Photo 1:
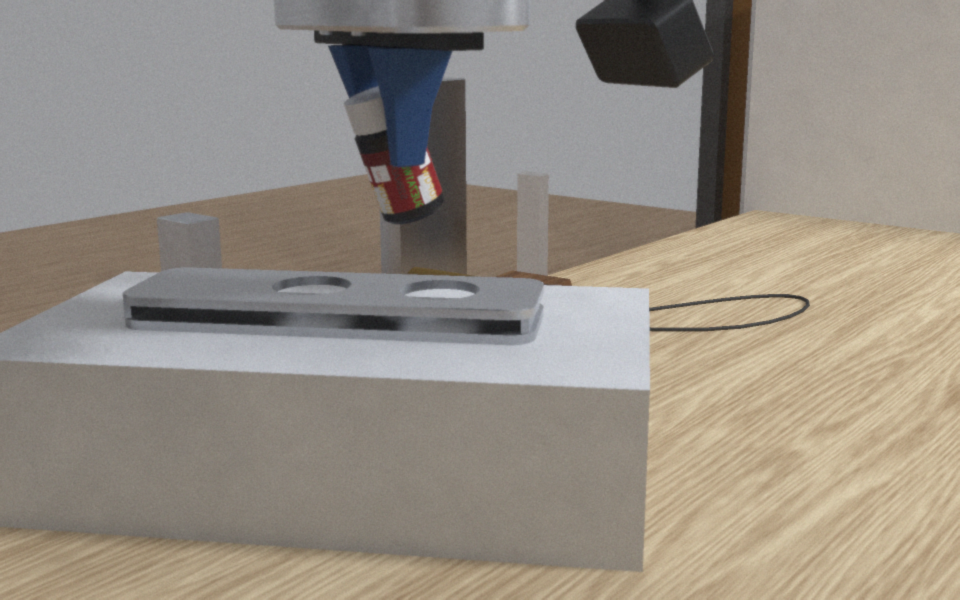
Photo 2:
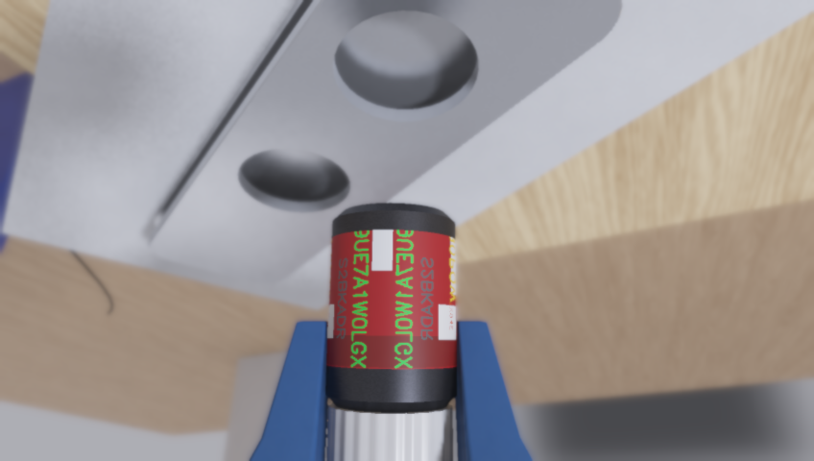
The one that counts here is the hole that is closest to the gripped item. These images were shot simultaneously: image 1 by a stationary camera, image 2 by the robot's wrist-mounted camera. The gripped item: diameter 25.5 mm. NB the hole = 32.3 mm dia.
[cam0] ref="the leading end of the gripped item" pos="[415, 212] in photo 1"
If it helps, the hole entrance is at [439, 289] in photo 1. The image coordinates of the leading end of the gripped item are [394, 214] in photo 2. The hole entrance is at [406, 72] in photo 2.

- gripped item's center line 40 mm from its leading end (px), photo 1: [382, 117]
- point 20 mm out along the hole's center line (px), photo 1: [439, 240]
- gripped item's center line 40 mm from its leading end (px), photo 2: [390, 417]
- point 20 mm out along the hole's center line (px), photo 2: [406, 143]
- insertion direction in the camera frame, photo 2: [-0.01, -0.87, 0.50]
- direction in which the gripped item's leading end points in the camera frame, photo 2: [0.01, -0.98, 0.19]
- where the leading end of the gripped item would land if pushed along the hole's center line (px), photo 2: [394, 100]
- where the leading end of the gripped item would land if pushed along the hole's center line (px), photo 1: [417, 290]
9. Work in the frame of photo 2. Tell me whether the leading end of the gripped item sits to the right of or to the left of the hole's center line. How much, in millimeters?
left, 2.6 mm
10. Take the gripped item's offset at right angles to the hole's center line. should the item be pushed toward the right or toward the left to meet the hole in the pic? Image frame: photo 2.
toward the right
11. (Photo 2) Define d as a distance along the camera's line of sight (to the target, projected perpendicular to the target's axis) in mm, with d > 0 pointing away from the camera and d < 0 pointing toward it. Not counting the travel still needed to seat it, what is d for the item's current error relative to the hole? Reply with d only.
8.8
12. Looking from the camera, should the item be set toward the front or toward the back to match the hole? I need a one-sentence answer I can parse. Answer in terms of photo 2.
It should be set toward the front.
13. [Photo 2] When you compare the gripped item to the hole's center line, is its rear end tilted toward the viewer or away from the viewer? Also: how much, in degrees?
away, 18.9 deg
